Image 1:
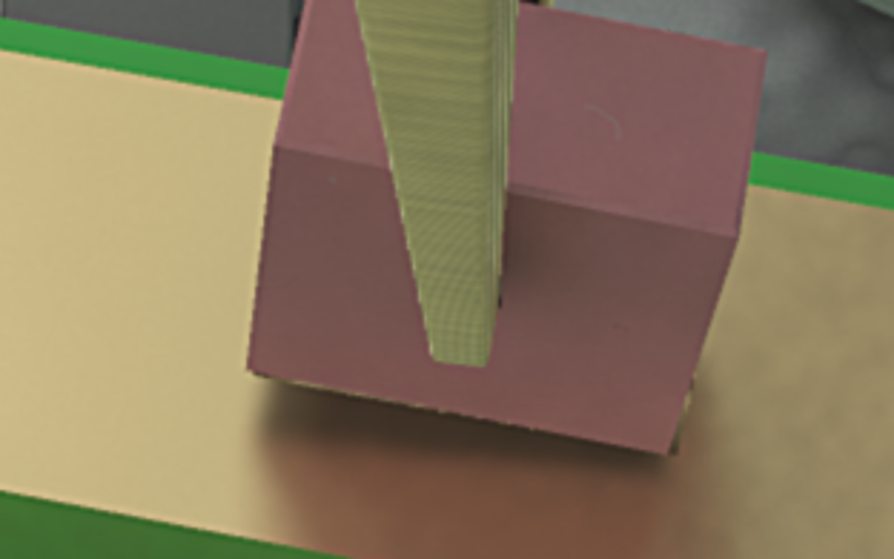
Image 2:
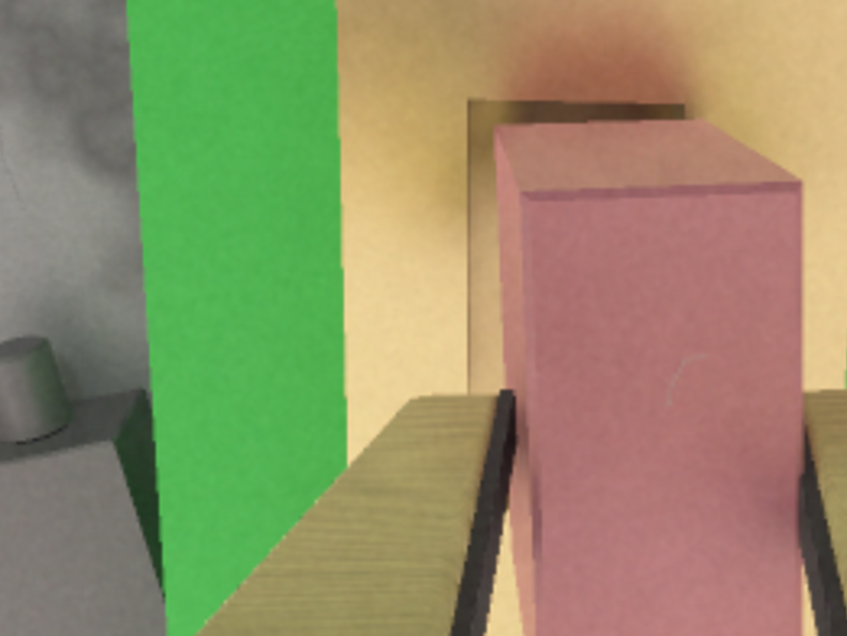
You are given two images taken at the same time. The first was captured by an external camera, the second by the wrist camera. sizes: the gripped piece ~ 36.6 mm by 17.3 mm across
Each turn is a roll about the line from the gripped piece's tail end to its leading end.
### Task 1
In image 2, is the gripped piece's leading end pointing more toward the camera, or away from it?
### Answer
away
